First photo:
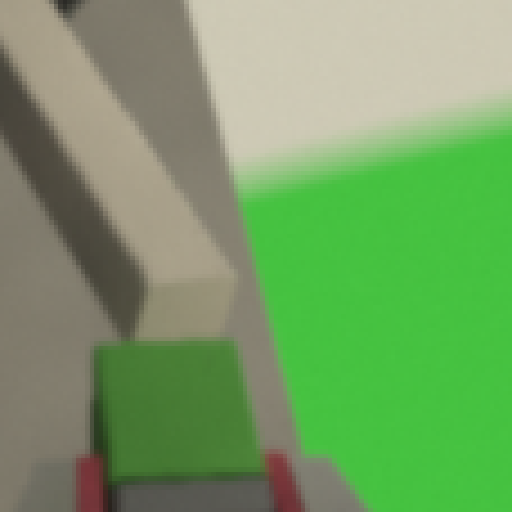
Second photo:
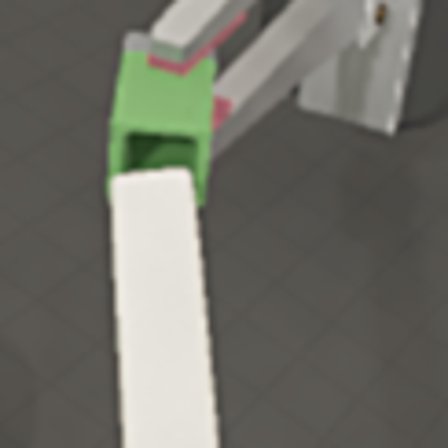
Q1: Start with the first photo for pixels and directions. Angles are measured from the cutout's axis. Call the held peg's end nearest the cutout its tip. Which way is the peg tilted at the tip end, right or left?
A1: Right

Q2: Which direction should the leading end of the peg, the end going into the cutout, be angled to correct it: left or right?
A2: left

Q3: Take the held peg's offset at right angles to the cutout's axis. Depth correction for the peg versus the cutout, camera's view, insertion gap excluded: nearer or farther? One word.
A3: nearer

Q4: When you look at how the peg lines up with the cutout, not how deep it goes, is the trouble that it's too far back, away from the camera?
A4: Yes

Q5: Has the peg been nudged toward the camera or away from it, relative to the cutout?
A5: Away from it

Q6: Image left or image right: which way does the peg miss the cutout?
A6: Image right

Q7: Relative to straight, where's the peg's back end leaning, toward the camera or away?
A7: It's leaning toward the camera.

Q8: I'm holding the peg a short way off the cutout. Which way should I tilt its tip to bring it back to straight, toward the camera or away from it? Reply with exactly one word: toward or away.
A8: toward
